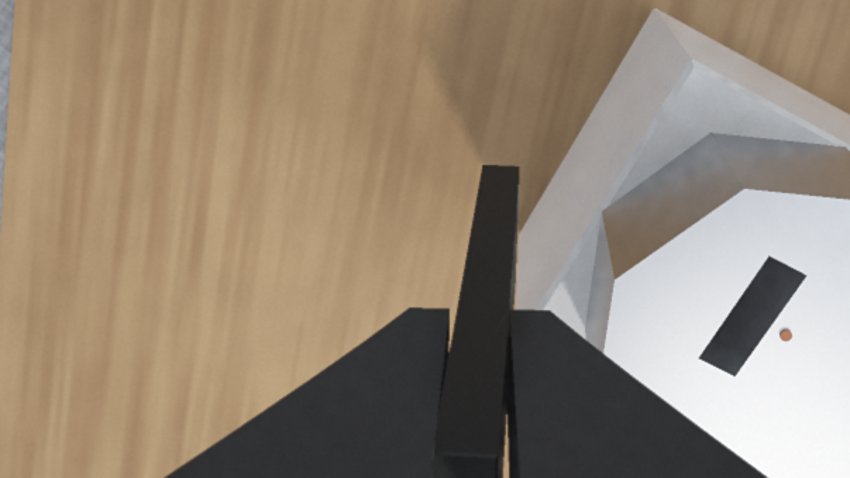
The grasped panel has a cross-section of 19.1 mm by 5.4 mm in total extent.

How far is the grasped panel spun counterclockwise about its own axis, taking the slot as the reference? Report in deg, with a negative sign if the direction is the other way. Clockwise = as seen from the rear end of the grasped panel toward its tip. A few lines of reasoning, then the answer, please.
Across its tip, its midline runs from (481,223) to (517,225)
Matched to the slot, that would run from (483,216) to (515,232)
So it's rolled about 27° counterclockwise
So: 27

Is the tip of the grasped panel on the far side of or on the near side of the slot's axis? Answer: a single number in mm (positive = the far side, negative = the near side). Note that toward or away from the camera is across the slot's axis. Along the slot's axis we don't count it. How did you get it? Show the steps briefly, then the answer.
Tip at (499,224), slot at (751,317)
Gap along the axis ≈ 4.5 mm
Pushed straight in, it lands at (500,212)
Its miss has a component of 154.4 px to the near side
Scale that way ≈ 5.82 px/mm
Offset = 154.4 / 5.82 = 26.5 mm
So: -26.5

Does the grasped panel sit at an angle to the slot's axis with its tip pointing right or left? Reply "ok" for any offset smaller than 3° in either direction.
ok

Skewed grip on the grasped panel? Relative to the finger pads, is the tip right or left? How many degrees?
3° right

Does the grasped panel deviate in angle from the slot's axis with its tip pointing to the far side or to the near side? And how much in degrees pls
2° to the near side

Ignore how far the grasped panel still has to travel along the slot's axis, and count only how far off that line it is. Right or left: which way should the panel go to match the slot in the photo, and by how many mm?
Right, 34.4 mm

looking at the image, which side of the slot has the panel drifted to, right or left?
left
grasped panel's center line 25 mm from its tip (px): (489,316)
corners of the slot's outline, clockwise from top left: (769,255), (807,275), (735,377), (697,358)
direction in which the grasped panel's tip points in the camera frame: [0.04, -0.31, 0.95]
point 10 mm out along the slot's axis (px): (768,352)
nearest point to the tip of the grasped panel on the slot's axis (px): (758,332)
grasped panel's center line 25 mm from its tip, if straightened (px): (492,310)
